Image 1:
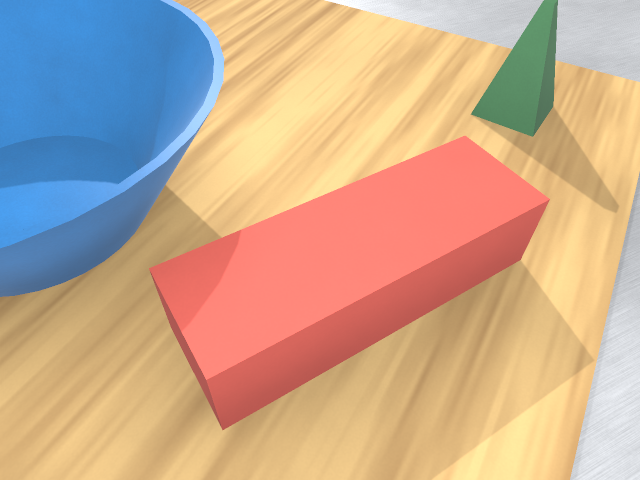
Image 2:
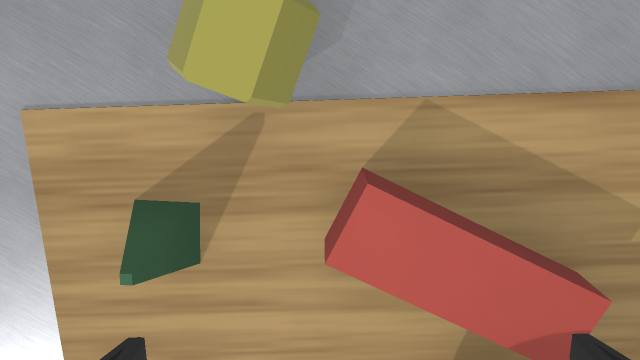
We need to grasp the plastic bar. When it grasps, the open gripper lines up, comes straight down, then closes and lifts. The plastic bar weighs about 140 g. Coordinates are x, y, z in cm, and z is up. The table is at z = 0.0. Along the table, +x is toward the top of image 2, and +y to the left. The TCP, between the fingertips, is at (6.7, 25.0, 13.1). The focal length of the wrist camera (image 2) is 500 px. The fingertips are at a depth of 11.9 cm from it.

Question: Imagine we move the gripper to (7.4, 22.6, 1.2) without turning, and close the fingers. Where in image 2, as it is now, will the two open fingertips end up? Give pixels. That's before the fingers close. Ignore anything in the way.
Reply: (283, 191) and (501, 188)

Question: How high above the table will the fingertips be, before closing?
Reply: 1.2 cm

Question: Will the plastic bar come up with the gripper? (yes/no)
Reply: no

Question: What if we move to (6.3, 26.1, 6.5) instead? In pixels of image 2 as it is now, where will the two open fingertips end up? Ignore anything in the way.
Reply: (178, 257) and (452, 255)
